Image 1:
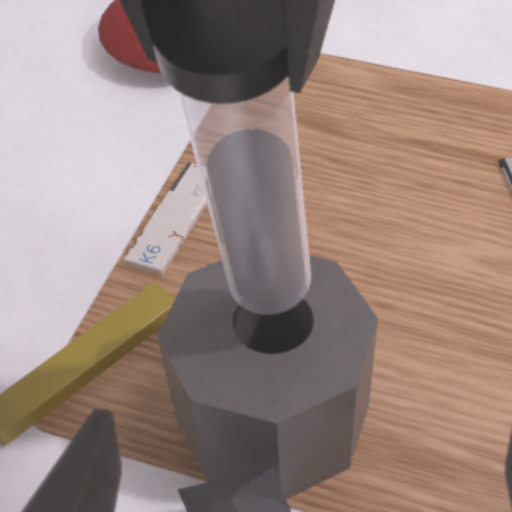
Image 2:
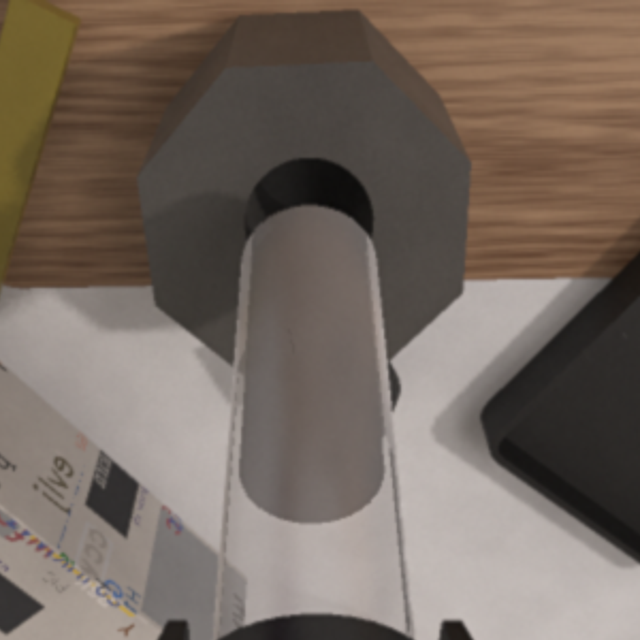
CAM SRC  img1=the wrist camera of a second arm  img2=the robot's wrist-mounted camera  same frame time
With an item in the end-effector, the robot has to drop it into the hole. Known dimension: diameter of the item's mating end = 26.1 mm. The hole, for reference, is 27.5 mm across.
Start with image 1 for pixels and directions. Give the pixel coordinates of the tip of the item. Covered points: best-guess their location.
x=269, y=279
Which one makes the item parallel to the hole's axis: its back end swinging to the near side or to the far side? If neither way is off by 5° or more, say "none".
far side
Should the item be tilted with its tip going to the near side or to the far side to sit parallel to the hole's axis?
near side
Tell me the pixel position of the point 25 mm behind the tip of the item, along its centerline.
x=262, y=235
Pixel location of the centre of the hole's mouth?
x=273, y=320
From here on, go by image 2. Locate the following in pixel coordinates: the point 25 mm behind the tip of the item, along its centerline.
x=310, y=341
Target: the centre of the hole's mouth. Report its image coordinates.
x=309, y=223
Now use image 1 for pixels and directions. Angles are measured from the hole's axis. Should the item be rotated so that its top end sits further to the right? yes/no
yes
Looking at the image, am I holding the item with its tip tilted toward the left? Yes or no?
No
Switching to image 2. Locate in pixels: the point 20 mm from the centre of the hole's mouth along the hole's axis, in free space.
x=309, y=259
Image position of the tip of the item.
x=309, y=265
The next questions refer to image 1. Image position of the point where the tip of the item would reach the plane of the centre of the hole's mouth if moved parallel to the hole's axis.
x=272, y=321
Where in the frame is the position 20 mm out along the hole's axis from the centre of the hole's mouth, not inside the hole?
x=271, y=282
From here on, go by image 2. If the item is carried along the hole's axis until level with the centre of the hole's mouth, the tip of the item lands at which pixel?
x=308, y=225
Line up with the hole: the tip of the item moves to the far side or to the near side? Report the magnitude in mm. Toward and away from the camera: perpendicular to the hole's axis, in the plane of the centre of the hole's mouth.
0.4 mm to the near side
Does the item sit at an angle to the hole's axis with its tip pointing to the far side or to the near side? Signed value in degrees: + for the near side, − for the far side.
+9
